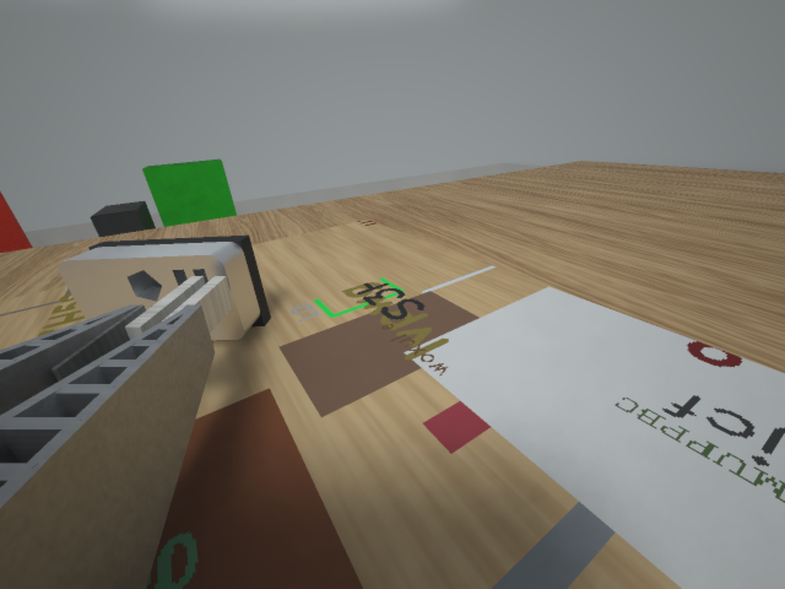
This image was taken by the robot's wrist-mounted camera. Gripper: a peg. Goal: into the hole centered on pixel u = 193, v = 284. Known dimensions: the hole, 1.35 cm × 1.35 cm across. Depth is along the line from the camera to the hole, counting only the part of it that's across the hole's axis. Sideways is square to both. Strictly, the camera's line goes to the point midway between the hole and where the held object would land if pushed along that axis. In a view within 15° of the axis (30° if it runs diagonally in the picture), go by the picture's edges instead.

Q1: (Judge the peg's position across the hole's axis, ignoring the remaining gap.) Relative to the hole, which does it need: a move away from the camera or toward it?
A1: away
